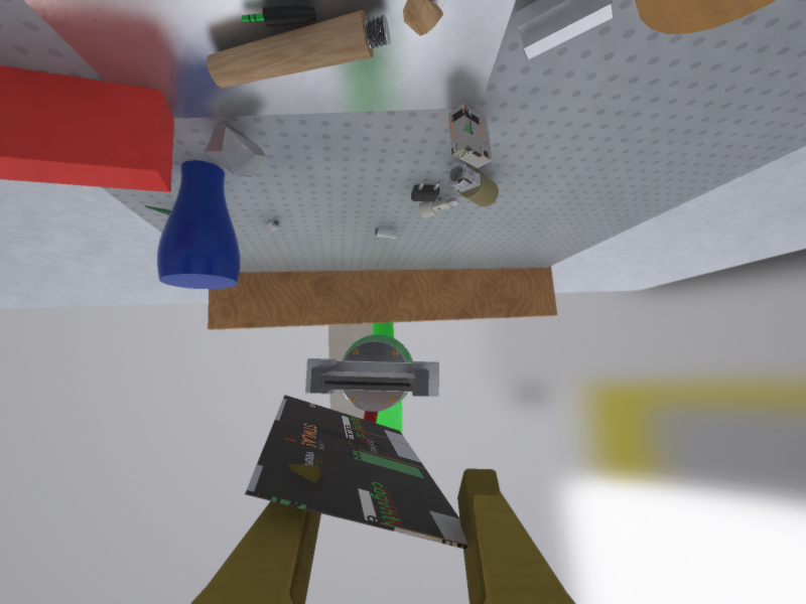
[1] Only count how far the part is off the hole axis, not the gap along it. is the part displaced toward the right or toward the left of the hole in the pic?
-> toward the left
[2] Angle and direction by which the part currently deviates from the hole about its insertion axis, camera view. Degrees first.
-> 18.2° clockwise
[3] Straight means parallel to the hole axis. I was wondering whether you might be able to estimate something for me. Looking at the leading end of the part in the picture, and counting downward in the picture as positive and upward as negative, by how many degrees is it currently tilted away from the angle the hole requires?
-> -5.2°
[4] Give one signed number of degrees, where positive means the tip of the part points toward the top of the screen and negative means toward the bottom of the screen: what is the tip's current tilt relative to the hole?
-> 5.2
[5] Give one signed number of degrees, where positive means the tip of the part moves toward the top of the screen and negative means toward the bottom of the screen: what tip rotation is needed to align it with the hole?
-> -5.2
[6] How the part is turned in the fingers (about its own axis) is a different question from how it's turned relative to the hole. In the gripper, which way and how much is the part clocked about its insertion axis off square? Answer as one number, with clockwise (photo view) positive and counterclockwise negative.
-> 18.8°
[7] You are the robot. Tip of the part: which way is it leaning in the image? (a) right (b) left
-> b
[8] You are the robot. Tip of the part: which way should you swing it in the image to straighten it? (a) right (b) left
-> a
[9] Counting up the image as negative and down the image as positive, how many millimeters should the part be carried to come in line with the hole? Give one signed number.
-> -6.2 mm
